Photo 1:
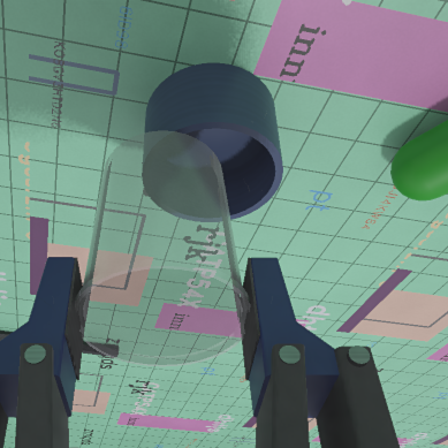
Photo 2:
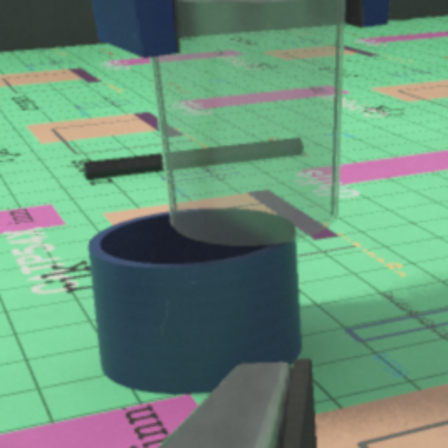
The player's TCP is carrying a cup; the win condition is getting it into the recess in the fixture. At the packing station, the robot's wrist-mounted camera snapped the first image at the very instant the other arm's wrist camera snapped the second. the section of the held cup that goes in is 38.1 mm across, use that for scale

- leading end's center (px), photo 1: [162, 180]
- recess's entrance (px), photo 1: [211, 177]
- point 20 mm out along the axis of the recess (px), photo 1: [213, 225]
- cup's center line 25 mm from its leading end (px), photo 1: [162, 237]
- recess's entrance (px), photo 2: [193, 235]
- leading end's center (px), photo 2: [255, 214]
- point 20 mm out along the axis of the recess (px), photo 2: [186, 147]
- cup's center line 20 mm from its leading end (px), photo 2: [251, 130]
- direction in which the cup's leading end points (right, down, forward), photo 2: [0.00, 0.94, 0.33]
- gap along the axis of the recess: 2 mm
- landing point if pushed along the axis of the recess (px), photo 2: [255, 221]
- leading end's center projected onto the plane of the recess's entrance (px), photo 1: [163, 176]

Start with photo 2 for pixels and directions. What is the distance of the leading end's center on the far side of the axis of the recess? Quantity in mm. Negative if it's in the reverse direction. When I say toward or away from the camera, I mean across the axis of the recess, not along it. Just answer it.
7

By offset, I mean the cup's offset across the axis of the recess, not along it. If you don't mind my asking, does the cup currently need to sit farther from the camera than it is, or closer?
closer

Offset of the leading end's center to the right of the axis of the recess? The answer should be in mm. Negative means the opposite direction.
14

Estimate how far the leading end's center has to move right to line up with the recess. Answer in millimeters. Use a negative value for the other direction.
-14

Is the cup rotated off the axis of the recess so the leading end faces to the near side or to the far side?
far side
